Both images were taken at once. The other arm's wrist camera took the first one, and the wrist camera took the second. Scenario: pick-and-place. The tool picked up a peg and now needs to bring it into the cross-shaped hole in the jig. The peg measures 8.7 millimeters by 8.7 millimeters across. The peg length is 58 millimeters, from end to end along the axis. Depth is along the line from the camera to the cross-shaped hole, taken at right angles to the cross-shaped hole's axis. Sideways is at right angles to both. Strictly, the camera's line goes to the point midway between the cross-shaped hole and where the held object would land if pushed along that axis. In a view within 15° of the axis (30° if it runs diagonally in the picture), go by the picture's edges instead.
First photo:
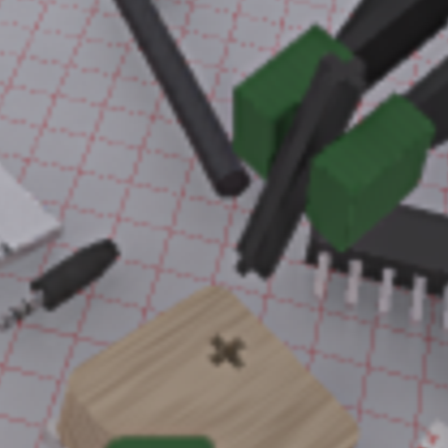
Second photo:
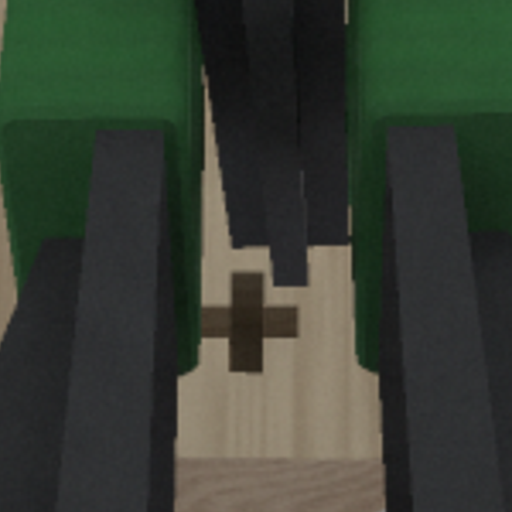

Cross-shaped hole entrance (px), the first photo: (227, 352)
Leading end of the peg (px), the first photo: (253, 263)
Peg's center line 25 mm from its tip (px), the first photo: (290, 187)
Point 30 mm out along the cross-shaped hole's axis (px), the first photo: (262, 268)
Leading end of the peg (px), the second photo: (290, 231)
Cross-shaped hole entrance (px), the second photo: (246, 321)
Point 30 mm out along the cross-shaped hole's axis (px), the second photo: (245, 187)
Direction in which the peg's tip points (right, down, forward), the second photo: [0.04, 0.49, 0.87]
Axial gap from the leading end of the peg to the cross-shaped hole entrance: 26.4 mm
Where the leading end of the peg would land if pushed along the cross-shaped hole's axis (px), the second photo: (285, 344)
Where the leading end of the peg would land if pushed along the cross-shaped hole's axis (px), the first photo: (223, 336)
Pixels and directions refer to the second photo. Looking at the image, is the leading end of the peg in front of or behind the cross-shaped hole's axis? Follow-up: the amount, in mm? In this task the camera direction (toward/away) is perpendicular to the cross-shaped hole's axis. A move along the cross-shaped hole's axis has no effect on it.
In front, 2.0 mm
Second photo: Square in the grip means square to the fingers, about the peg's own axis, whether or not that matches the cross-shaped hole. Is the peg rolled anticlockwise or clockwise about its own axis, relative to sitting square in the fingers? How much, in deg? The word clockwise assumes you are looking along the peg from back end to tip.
0°
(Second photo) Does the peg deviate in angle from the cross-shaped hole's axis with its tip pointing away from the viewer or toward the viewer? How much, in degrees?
0°
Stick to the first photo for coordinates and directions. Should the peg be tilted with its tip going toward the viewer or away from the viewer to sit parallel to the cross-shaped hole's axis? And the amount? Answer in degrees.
Toward, 1°
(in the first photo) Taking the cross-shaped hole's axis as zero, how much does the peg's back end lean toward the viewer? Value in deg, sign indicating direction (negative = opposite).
1
